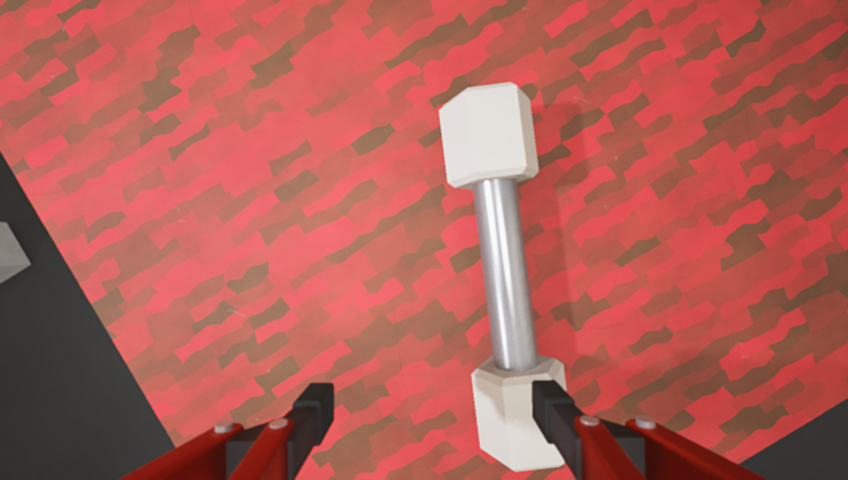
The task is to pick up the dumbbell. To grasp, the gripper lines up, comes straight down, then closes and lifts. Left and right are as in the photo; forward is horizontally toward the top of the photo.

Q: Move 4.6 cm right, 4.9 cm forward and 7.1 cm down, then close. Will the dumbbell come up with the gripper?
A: Yes.

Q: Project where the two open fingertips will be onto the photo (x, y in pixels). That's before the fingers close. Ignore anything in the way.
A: [449, 259] and [579, 257]

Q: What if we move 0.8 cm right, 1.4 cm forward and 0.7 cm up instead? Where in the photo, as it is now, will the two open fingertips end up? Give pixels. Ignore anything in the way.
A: [353, 370] and [560, 367]

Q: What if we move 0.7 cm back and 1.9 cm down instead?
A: [346, 399] and [518, 397]
